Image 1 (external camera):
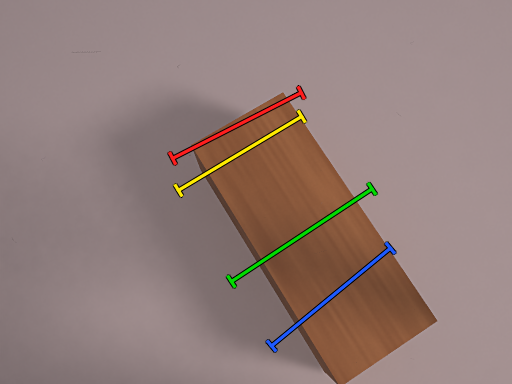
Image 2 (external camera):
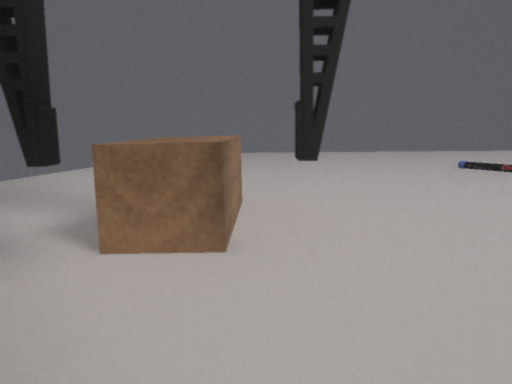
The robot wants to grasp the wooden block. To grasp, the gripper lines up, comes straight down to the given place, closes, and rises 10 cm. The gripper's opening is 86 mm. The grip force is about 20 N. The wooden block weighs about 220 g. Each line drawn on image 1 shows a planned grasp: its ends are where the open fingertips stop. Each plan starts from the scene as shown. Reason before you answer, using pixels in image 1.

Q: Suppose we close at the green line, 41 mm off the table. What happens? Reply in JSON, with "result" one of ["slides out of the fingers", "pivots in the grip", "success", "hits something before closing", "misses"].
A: Open fingertips: (231, 281) and (372, 188)
Way in: clear.
The fingers overlap it by 7 mm from their tips.
Width at the pads: 55 mm
Once gripped, the pads press on it head-on.
Weight: about 220 g
Center of mass: (304, 235), 1 mm horizontally from the middle of where it's gripped
The pads can hold that.
Answer: {"result": "success"}

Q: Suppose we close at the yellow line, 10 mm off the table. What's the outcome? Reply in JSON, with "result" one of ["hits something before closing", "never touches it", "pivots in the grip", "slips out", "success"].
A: Open fingertips: (178, 190) and (301, 116)
Way in: clear.
The fingers overlap it by 38 mm from their tips.
Width at the pads: 55 mm
Once gripped, the pads press on it head-on.
Weight: about 220 g
Center of mass: (304, 235), 62 mm horizontally from the middle of where it's gripped
The pads can hold that.
Answer: {"result": "success"}
